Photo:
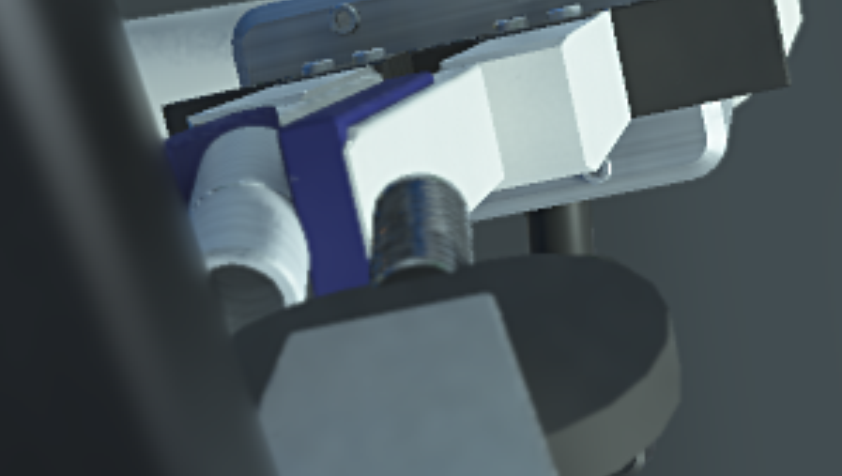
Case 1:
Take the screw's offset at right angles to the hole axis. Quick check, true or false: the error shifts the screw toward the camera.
True

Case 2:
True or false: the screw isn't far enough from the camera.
True

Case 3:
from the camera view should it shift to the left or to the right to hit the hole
to the left
